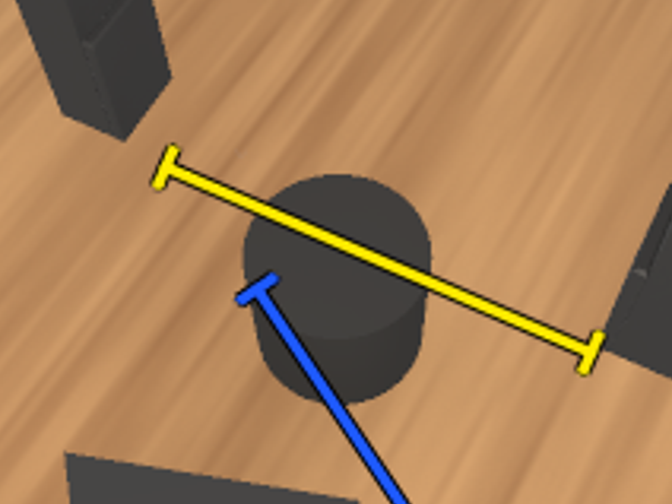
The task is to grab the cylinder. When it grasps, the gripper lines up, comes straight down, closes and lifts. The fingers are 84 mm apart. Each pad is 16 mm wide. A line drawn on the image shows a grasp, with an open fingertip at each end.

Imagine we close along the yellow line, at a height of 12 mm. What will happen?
It's held firmly, and lifts cleanly.
